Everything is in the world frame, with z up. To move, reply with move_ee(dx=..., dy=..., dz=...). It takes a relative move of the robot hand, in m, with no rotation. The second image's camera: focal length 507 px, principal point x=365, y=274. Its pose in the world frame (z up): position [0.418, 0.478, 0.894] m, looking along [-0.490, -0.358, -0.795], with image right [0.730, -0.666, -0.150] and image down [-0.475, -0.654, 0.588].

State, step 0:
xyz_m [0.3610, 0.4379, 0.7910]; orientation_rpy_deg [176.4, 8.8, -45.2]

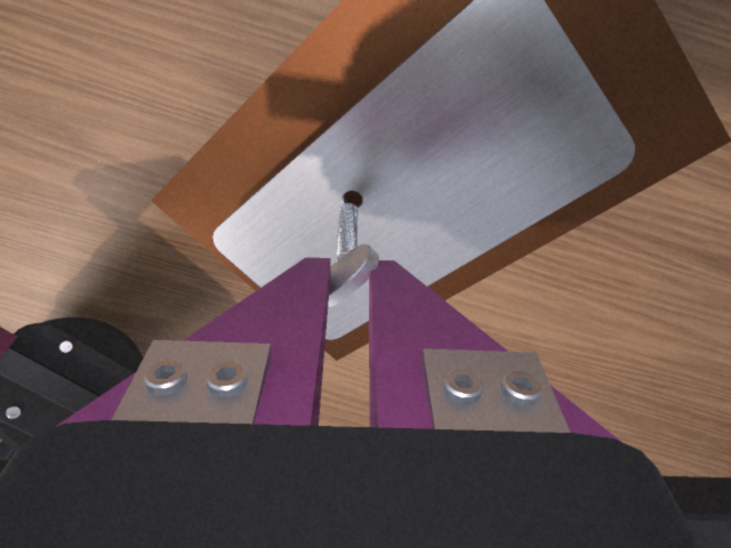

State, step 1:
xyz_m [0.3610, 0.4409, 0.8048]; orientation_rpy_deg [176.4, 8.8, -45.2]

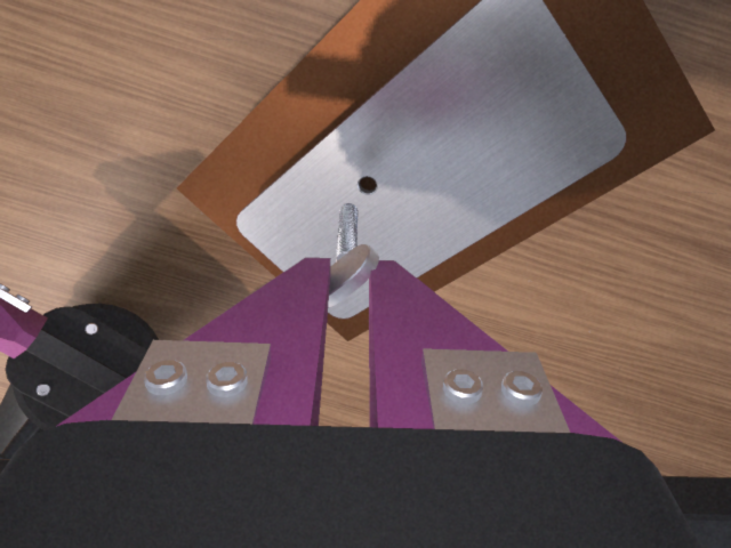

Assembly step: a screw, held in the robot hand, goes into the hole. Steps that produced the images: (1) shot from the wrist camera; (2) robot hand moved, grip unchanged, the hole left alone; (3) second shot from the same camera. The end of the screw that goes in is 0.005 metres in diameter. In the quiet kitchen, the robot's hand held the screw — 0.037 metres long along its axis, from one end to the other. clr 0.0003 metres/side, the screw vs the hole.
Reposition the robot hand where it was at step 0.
move_ee(dx=0.0000, dy=-0.0030, dz=-0.0138)
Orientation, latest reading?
[176.4, 8.8, -45.2]
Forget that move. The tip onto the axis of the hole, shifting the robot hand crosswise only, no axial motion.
move_ee(dx=0.0013, dy=-0.0024, dz=0.0000)
